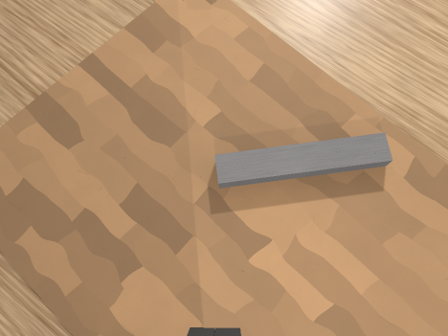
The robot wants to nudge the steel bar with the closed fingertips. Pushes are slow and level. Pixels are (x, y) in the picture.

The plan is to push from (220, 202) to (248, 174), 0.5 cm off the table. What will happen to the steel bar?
It slides, and turns clockwise by about 10° (seen from above).
